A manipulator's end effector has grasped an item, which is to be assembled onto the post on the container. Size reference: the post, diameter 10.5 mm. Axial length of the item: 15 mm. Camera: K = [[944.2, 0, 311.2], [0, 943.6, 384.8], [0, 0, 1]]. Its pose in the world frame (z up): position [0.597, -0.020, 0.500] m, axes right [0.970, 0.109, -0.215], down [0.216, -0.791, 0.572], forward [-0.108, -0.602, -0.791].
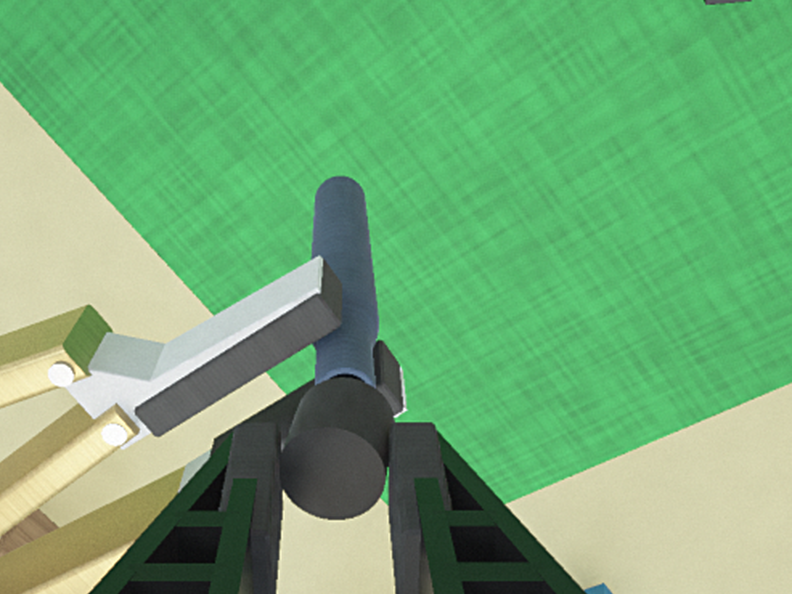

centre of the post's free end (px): [345, 396]
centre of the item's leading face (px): [345, 420]
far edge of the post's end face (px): [345, 423]
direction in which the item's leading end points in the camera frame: [0.16, -0.45, 0.88]
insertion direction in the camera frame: [0.02, -0.45, 0.89]
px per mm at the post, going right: 5.9
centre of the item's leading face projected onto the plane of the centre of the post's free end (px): [344, 372]
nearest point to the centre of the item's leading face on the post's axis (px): [346, 446]
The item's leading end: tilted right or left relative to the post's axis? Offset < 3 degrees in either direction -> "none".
right
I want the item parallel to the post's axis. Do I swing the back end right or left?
right
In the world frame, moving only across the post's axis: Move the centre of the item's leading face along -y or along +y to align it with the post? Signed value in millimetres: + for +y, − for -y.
-4.3
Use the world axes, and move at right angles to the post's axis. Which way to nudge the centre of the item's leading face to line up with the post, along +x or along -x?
+x
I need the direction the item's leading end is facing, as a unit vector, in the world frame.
[-0.03, -0.16, -0.99]
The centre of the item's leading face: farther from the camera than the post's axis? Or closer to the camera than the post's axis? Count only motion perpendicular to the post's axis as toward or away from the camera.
closer
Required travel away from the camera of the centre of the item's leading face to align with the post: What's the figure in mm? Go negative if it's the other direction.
4.4
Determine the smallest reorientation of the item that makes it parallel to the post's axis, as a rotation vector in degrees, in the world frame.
[-1, 8, -1]
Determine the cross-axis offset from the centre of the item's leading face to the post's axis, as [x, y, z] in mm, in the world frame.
[0.8, -4.3, 0.6]
